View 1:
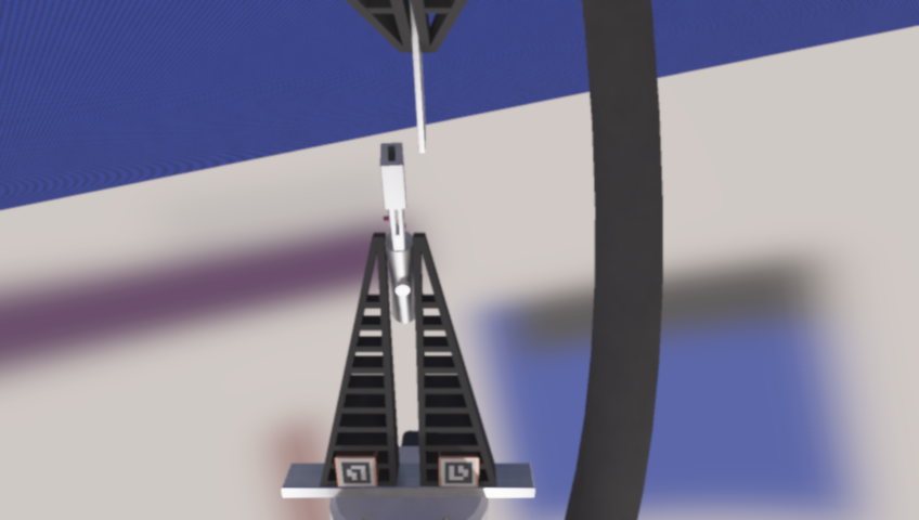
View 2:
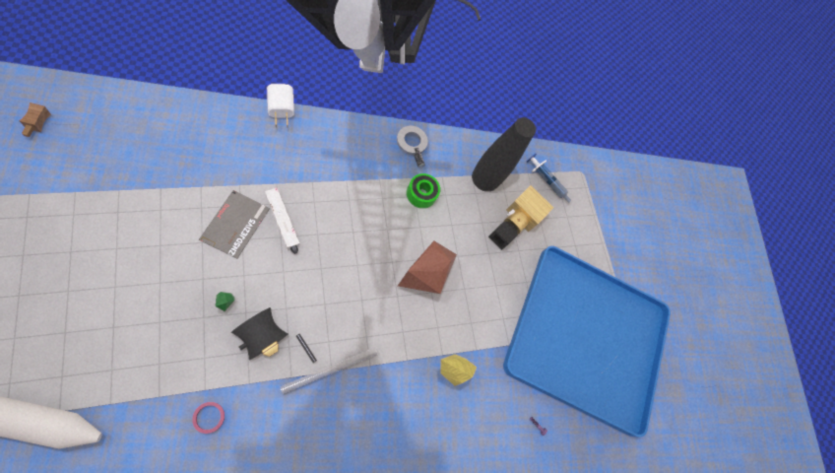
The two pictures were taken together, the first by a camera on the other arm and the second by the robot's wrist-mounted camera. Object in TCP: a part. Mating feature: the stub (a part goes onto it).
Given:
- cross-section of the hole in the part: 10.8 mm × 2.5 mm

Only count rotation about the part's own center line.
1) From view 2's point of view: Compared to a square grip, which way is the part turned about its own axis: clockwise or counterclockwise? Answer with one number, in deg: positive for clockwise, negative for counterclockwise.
6
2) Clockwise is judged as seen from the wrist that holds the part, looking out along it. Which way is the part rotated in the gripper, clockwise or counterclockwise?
clockwise
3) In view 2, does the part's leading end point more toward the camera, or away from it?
away
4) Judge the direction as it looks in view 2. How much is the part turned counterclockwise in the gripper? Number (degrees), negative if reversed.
-6
